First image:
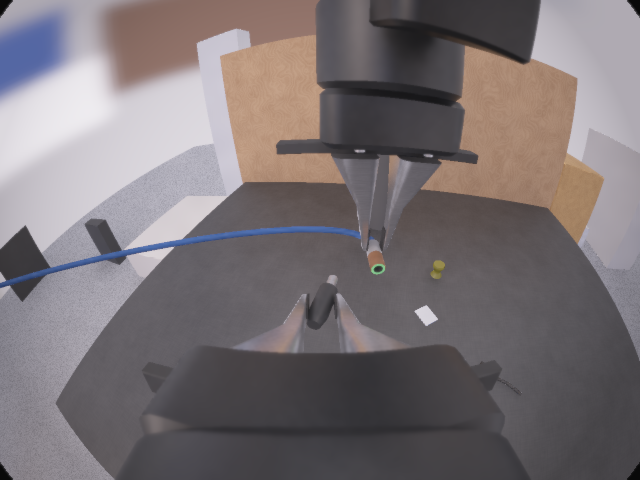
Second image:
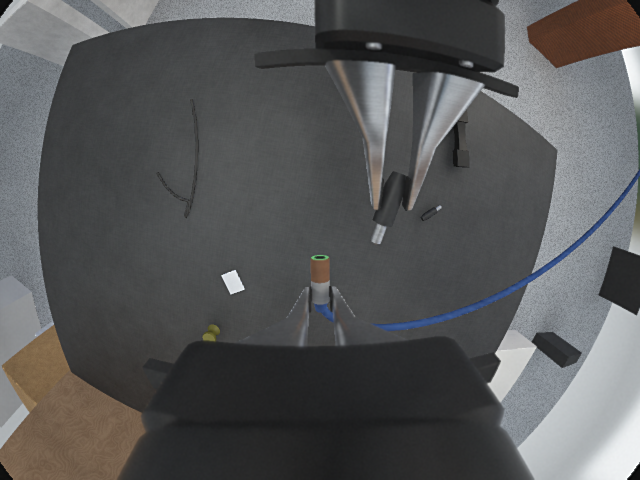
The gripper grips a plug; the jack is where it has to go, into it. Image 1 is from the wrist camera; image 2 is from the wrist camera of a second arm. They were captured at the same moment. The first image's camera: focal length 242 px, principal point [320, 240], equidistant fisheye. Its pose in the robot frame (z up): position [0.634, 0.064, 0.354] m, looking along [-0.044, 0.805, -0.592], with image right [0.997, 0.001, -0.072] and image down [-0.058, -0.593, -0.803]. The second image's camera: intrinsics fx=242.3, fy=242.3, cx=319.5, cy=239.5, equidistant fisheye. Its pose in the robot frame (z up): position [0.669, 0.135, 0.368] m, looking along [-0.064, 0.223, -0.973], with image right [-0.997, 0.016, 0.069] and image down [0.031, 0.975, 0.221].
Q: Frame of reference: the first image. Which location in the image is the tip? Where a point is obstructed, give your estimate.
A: [333, 277]
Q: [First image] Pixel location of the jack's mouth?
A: [378, 269]
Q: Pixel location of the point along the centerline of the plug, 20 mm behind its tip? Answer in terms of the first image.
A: [323, 301]
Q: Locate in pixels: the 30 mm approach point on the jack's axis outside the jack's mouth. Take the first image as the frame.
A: [387, 308]
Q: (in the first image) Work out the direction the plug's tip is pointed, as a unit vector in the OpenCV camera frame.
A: [0.30, -0.50, 0.81]
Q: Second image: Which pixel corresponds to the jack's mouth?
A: [319, 257]
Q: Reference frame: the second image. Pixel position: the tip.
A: [374, 243]
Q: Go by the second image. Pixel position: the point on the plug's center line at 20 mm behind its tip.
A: [388, 205]
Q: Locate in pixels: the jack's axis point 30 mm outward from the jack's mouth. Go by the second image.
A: [318, 197]
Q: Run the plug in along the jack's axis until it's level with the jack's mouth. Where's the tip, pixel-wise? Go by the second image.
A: [374, 256]
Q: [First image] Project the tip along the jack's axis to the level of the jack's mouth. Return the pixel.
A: [333, 269]
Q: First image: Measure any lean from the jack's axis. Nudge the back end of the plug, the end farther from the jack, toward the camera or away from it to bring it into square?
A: Away from it
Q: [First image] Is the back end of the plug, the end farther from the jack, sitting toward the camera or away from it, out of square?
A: Toward the camera
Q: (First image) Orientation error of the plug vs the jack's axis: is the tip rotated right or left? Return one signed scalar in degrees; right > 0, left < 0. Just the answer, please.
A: 16
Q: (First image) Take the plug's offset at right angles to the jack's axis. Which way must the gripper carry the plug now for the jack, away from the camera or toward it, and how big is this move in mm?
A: Away from the camera, 6.1 mm.
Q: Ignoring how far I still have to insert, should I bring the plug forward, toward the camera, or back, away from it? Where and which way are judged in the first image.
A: I should bring it back.
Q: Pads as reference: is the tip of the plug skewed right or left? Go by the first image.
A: right
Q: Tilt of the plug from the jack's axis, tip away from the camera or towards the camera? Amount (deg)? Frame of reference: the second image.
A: 4° away
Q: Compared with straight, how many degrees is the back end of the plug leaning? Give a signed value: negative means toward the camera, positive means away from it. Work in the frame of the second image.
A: -4°
